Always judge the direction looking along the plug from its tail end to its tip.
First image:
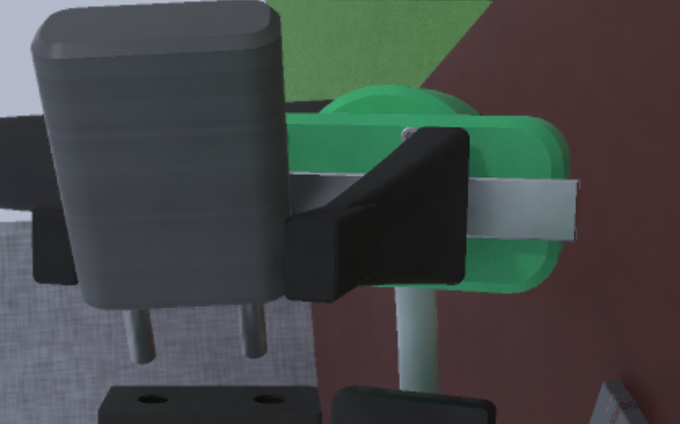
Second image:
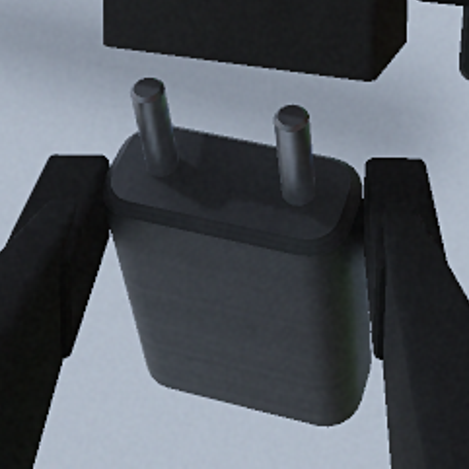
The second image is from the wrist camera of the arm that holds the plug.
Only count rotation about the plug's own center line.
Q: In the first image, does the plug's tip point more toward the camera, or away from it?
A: Away

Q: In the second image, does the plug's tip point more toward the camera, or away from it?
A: Toward

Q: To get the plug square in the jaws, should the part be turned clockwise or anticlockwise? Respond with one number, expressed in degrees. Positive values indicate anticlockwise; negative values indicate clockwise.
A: -17
